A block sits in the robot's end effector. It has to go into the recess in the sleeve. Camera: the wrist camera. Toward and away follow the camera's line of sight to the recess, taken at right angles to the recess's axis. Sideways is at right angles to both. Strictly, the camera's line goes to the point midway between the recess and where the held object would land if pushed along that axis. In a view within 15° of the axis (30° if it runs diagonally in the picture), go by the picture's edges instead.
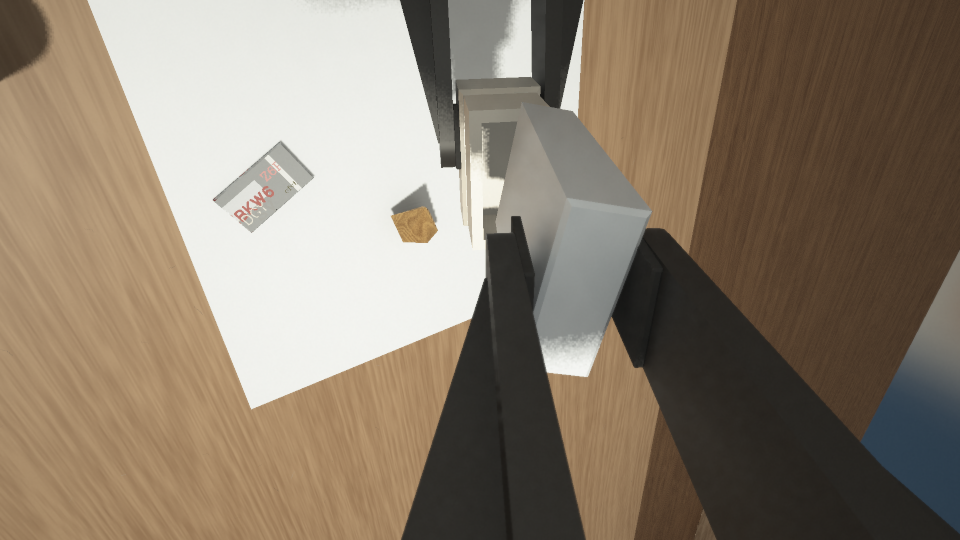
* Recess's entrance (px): [508, 183]
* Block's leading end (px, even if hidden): [531, 168]
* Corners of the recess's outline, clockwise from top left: [481, 123], [537, 120], [532, 236], [483, 239]
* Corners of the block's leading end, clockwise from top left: [523, 105], [567, 113], [538, 223], [498, 218]
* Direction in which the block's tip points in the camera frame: [-0.03, -0.51, 0.86]
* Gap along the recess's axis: 6.6 mm
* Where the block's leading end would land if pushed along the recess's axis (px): [527, 160]
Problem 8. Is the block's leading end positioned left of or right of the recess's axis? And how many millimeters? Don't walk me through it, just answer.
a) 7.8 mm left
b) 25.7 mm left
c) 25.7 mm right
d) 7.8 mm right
d
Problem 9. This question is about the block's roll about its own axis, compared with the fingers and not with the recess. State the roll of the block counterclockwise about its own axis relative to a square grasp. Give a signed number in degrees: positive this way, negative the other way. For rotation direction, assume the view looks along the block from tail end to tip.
-11
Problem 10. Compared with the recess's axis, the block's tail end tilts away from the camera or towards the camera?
Towards
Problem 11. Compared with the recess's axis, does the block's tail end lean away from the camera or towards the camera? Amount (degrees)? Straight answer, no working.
Towards, 2°
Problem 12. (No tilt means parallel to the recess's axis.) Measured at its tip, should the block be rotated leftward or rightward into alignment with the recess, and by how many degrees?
Leftward, 3°
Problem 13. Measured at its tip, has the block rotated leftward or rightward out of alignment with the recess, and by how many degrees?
Rightward, 3°
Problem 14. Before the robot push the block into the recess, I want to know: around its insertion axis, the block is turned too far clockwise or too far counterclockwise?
Too far clockwise
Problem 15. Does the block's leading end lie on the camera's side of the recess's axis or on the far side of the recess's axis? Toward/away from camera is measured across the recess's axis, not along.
Camera's side
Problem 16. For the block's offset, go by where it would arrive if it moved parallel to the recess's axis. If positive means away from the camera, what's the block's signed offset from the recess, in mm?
-4.0 mm
